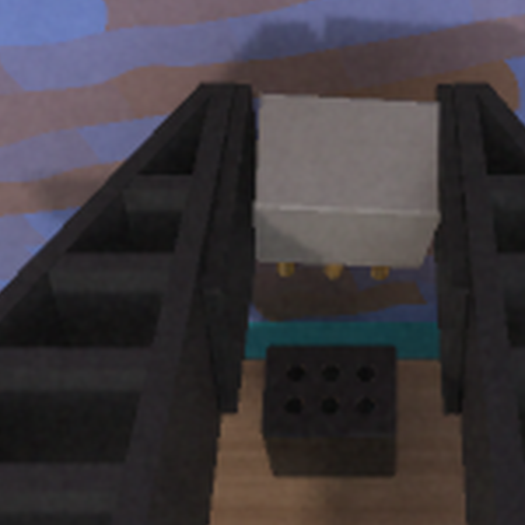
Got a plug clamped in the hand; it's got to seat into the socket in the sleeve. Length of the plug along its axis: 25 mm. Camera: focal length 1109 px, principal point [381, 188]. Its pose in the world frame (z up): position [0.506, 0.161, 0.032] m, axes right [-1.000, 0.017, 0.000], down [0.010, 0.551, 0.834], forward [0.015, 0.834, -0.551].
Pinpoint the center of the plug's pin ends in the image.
[333, 247]

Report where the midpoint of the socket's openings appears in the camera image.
[330, 388]

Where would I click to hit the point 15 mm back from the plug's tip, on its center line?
[342, 195]

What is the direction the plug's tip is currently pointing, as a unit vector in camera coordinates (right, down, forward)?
[-0.10, 0.38, 0.92]

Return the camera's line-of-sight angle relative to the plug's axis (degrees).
20°

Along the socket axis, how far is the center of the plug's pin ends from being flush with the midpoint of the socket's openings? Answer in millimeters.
44.3 mm

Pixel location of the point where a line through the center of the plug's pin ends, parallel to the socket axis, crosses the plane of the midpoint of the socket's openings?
[344, 405]

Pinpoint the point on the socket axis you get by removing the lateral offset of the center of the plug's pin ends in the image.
[314, 227]

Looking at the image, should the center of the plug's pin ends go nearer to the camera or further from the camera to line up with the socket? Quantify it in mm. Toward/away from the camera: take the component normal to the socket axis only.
further, 2.8 mm

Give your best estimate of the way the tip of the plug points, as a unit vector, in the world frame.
[0.11, 0.98, -0.19]

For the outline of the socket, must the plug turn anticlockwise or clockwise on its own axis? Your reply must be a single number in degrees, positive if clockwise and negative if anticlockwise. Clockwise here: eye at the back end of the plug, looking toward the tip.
0

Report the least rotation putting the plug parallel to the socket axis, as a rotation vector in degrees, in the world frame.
[11, 0, 6]

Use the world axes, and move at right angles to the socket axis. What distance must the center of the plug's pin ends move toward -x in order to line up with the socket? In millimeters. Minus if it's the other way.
-2.1

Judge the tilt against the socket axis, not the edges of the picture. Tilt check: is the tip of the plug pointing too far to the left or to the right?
left

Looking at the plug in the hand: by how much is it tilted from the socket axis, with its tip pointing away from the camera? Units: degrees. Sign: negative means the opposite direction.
11

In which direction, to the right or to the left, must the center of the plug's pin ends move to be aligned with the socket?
left

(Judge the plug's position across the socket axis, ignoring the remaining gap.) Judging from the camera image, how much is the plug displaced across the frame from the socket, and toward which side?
1.8 mm toward the right
